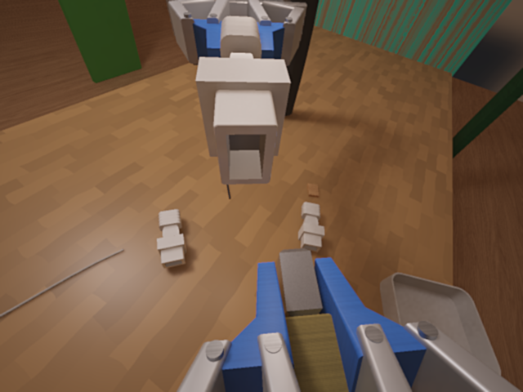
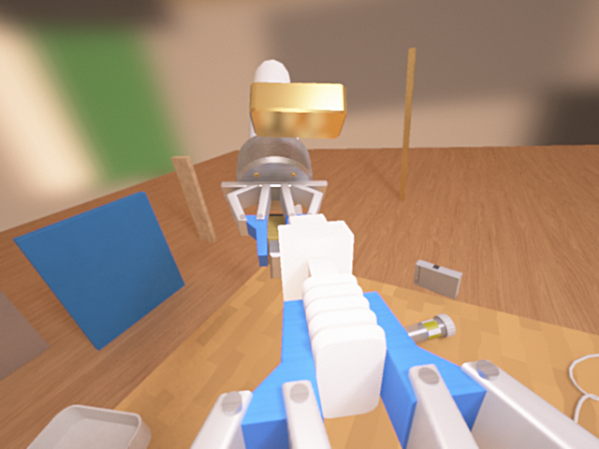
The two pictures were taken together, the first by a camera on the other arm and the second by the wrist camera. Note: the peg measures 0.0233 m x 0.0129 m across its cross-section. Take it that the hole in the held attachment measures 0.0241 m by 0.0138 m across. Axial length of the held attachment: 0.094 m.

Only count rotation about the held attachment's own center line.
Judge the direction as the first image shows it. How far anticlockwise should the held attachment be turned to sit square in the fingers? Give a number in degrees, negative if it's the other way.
0
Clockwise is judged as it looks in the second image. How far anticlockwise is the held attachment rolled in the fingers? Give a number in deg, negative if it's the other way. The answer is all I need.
0
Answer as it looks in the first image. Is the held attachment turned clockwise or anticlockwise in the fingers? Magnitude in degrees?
0°
